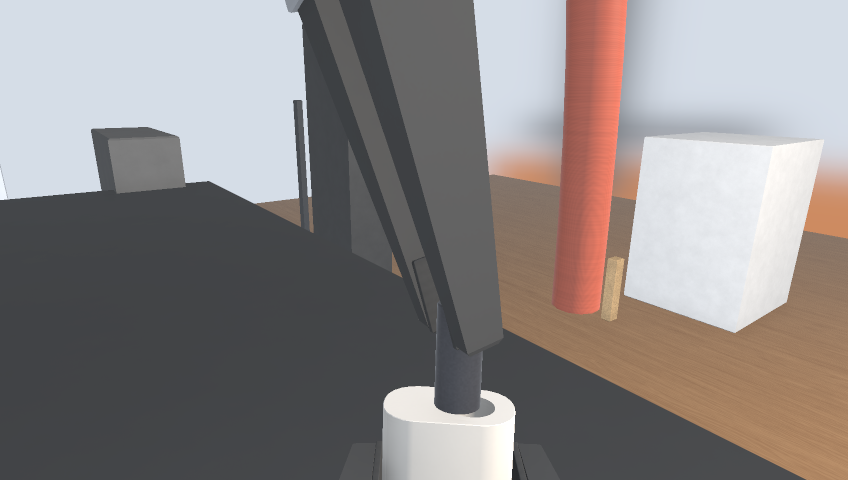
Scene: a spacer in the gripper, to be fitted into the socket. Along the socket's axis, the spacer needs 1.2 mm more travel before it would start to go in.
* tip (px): (457, 403)
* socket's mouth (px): (471, 406)
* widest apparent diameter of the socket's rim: 47 px
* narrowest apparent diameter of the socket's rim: 21 px
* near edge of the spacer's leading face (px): (456, 414)
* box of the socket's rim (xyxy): [447, 395, 495, 417]
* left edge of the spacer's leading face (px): (434, 402)
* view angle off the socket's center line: 65°
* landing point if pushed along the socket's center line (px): (456, 408)
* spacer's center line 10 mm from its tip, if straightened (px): (458, 363)
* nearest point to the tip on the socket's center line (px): (471, 401)
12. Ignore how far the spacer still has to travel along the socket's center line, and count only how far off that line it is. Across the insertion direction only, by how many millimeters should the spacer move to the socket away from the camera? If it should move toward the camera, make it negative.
+1.6 mm
